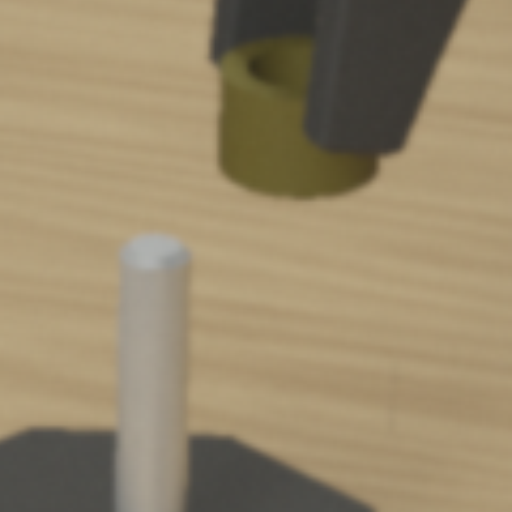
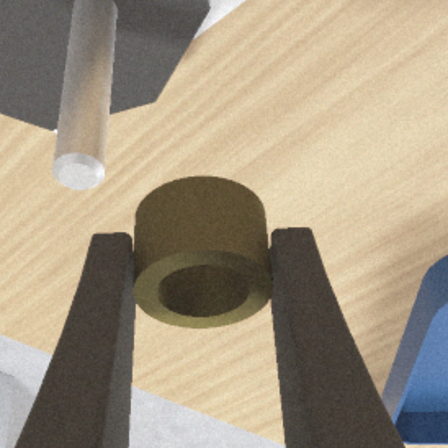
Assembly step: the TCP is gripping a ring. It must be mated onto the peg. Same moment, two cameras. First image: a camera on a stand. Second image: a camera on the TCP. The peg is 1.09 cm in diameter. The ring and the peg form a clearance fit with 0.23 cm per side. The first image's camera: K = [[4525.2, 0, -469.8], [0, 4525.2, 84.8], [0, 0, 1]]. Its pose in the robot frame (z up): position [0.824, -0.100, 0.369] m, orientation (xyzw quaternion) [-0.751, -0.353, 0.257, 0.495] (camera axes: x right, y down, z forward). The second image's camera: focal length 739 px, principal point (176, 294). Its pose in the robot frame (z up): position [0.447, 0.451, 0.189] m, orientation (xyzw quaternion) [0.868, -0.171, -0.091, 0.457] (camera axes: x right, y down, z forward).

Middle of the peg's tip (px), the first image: (155, 245)
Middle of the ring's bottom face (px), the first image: (298, 166)
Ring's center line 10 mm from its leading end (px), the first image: (300, 104)
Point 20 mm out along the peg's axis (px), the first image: (157, 124)
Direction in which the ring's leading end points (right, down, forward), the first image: [0.04, 0.92, 0.40]
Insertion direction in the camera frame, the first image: [0.04, 0.92, 0.38]
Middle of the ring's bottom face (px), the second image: (199, 219)
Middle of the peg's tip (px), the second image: (78, 177)
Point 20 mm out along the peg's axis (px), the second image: (70, 253)
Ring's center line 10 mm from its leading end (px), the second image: (201, 264)
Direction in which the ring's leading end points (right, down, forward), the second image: [-0.02, -0.83, 0.56]
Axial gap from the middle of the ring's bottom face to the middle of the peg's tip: 21.2 mm
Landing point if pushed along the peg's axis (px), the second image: (198, 135)
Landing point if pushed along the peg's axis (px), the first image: (294, 298)
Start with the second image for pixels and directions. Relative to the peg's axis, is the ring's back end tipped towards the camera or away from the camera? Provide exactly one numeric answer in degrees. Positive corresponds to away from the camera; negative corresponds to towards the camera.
+0.6
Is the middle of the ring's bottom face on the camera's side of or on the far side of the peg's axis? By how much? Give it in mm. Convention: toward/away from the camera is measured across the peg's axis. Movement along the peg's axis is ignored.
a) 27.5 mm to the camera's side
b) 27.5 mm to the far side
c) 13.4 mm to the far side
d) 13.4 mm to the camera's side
d
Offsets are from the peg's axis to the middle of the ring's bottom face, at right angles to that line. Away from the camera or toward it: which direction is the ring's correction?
Away from the camera.
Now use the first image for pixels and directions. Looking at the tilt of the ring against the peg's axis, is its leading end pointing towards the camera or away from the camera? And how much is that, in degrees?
1.2° away
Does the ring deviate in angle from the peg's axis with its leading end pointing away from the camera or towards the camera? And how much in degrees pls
1.2° away
